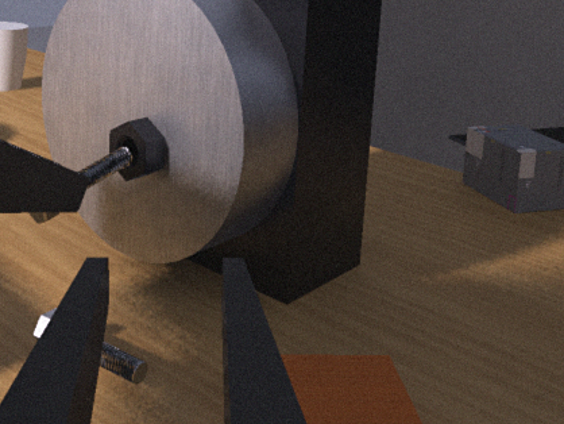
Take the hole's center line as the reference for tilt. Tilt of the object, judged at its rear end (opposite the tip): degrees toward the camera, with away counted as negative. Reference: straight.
-5.6°
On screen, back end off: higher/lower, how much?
Lower, 12.8°
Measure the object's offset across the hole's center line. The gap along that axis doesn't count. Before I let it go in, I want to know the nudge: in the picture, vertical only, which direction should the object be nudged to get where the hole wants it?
Up
